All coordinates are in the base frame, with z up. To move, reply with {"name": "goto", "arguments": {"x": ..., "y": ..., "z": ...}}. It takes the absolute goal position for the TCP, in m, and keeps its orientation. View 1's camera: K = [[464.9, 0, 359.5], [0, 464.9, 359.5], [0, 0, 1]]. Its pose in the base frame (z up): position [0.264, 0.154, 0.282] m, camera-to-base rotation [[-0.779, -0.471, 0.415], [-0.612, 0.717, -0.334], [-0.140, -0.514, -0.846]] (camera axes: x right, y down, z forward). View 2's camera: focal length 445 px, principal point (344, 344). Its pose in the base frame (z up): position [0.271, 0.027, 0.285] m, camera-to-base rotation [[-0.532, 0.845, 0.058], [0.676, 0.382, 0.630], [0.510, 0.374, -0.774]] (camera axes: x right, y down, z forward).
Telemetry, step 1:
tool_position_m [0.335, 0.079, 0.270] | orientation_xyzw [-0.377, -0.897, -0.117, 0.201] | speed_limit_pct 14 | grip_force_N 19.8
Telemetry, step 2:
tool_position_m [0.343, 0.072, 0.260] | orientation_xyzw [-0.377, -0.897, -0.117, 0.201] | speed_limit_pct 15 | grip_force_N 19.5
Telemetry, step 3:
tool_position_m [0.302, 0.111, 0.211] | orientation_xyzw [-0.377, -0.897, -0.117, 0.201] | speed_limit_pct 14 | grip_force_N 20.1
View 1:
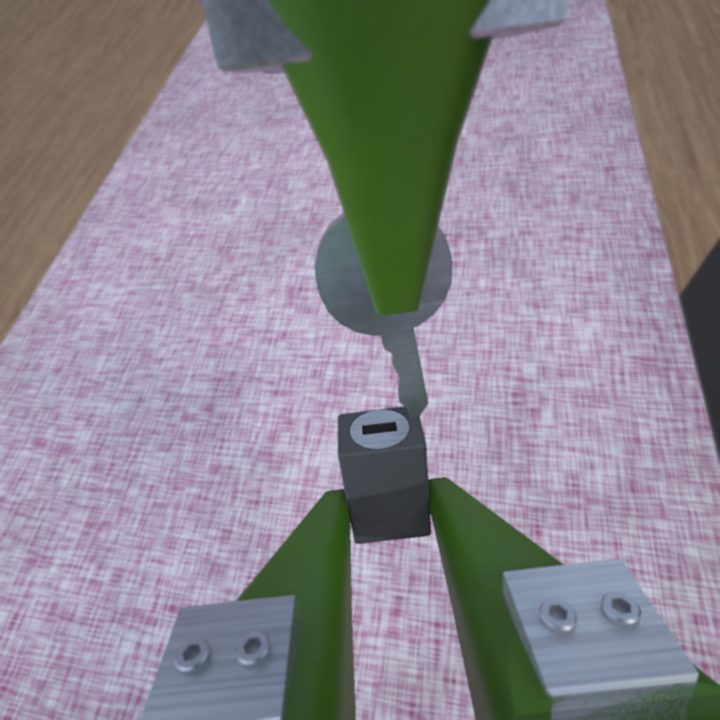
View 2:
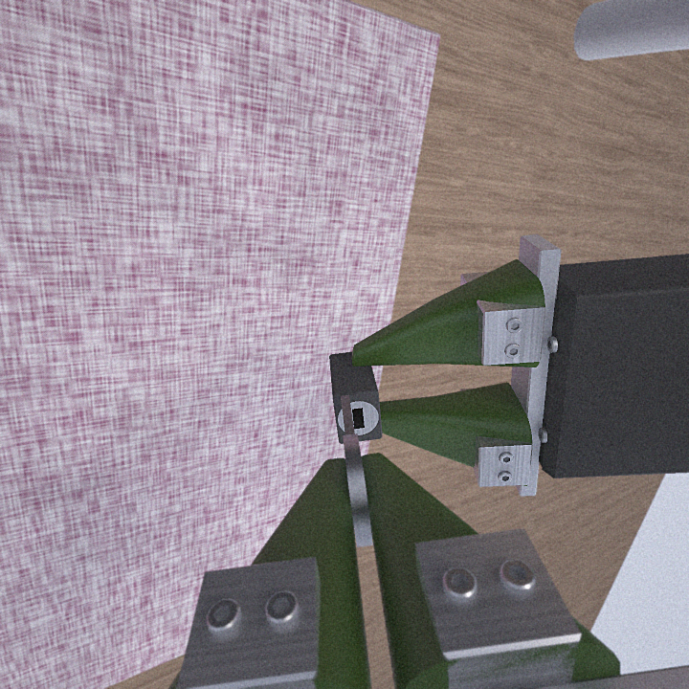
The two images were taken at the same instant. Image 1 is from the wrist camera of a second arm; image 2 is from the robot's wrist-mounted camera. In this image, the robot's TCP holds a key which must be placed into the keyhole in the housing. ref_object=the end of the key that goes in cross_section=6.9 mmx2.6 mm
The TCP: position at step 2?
[0.343, 0.072, 0.260]

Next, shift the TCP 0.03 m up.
{"name": "goto", "arguments": {"x": 0.302, "y": 0.111, "z": 0.241}}
